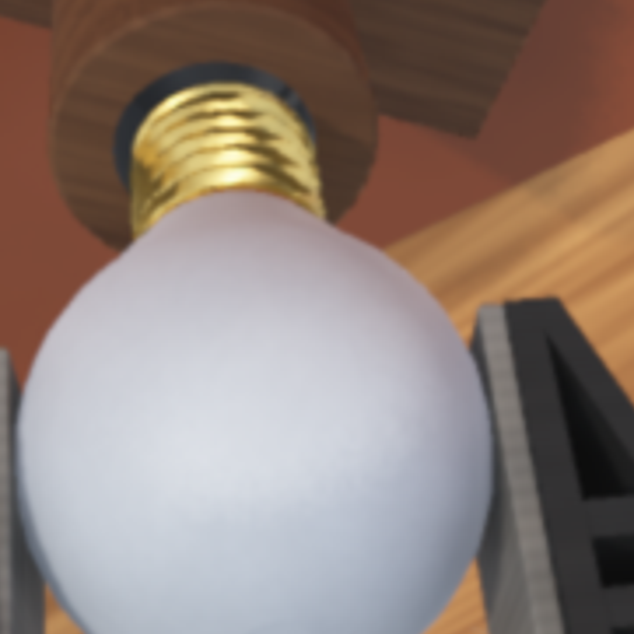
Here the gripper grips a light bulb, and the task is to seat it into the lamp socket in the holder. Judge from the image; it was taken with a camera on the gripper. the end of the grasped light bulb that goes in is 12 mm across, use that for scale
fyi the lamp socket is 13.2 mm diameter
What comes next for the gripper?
It's lined up and straight, so guide it straight in.
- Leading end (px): [221, 154]
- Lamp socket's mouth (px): [214, 147]
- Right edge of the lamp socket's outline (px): [315, 137]
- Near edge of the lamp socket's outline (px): [205, 62]
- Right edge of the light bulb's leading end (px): [309, 144]
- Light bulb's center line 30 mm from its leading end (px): [259, 502]
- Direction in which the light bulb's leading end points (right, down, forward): [-0.09, -0.55, 0.83]
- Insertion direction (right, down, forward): [-0.09, -0.54, 0.84]

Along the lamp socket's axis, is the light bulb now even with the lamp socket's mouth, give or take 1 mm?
Yes
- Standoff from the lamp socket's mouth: 0.2 mm
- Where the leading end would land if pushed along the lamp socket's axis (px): [221, 152]
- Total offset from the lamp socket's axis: 0.6 mm
